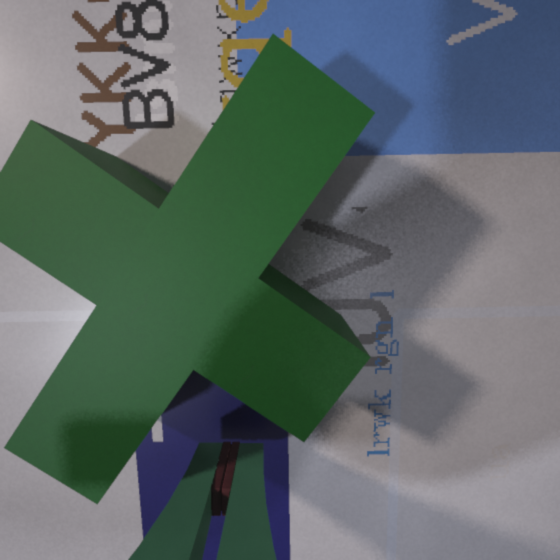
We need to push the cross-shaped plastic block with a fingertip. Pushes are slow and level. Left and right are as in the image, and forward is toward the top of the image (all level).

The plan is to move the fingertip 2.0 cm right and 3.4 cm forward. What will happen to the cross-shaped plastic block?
It slides, and turns counterclockwise by about 30° (seen from above).
